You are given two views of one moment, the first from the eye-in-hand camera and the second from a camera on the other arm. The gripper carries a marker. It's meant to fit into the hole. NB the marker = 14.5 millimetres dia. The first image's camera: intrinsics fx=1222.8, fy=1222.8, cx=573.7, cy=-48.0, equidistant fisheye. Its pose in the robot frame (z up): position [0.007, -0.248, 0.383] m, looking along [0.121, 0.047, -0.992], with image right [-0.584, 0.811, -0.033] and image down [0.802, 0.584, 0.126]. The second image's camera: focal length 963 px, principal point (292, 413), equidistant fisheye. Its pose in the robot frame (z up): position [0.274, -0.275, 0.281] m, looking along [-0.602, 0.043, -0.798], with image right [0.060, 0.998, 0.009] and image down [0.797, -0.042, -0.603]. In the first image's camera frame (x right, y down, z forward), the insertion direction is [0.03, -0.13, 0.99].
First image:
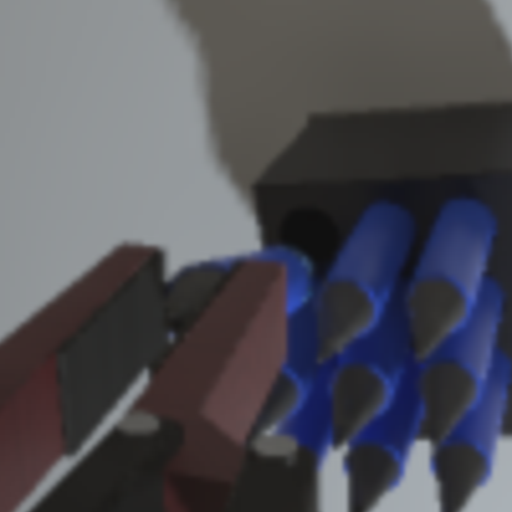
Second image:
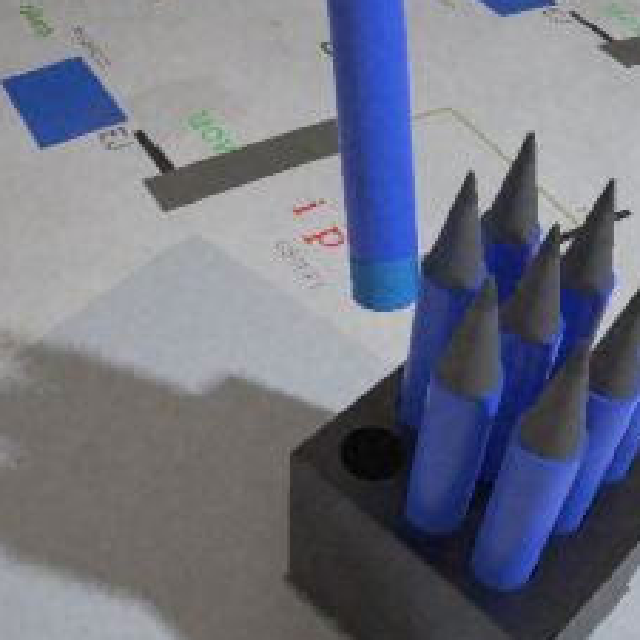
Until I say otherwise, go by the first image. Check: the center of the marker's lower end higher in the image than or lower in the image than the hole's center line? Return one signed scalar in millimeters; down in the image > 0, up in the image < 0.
-6.6
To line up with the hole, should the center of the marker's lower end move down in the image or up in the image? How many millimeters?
down, 6.6 mm
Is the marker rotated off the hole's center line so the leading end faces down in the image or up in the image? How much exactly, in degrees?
down, 19°
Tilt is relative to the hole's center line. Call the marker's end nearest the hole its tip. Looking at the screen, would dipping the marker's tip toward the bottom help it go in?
No
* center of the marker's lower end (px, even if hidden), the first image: (282, 278)
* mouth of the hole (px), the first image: (309, 235)
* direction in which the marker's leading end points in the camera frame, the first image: [-0.10, 0.21, 0.97]
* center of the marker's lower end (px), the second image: (386, 298)
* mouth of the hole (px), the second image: (372, 453)
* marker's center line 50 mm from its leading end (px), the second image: (370, 66)
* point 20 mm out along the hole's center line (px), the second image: (379, 402)
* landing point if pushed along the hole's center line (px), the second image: (370, 424)
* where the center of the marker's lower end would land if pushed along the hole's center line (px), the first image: (327, 212)
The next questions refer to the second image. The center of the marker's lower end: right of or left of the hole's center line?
left
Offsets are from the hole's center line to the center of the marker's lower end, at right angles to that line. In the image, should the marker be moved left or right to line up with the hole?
Right
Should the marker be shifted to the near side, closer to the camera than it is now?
Yes
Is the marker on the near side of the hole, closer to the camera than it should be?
No
